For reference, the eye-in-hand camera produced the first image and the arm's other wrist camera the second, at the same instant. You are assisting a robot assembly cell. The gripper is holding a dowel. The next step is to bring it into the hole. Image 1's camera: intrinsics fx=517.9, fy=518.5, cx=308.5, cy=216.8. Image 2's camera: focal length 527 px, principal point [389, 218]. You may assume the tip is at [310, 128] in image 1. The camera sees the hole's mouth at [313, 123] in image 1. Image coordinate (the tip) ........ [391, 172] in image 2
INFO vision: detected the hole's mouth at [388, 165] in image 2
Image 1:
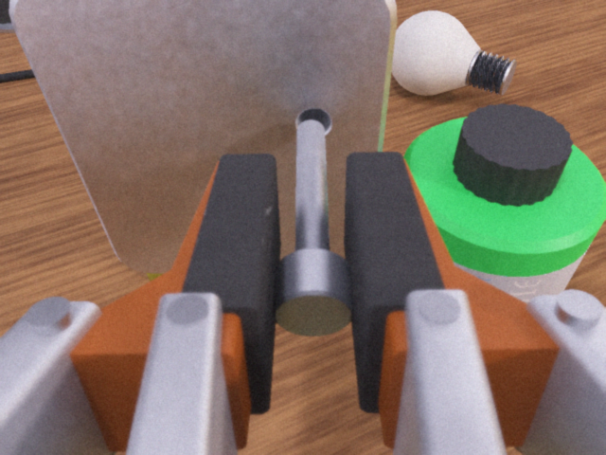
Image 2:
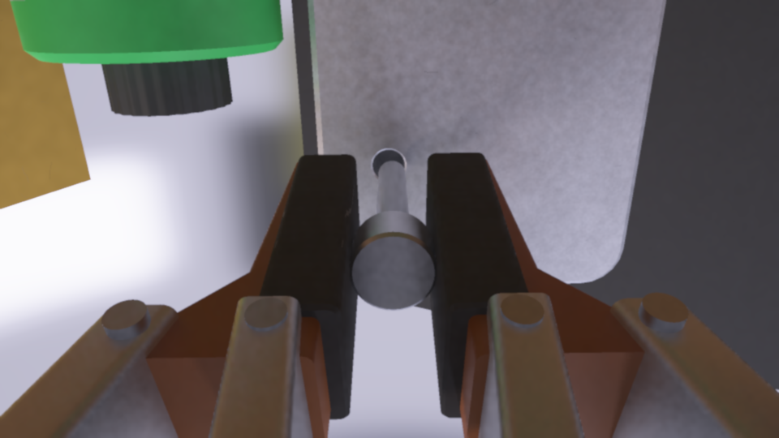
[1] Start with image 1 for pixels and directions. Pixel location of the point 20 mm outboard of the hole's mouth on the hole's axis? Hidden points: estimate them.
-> [315, 186]

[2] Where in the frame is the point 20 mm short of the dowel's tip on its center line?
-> [311, 194]

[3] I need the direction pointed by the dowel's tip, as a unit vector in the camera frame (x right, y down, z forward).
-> [-0.01, -0.73, 0.69]

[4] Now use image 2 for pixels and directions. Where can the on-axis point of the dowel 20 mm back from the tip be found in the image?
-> [392, 205]

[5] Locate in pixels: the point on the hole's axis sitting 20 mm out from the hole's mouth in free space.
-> [388, 196]

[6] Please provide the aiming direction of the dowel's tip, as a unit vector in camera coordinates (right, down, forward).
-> [0.00, -0.38, 0.92]

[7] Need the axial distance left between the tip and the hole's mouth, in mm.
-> 2.8

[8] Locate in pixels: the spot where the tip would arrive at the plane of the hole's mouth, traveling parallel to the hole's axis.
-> [391, 168]

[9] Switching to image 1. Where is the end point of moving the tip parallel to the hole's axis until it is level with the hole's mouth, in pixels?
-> [310, 120]

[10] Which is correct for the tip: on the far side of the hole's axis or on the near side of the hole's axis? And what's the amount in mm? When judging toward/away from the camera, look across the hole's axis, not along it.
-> 0.7 mm to the near side

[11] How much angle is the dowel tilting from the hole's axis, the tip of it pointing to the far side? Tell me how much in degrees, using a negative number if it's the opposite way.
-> 0.0

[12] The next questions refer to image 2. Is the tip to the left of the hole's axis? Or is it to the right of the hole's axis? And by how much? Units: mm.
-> 0.7 mm right
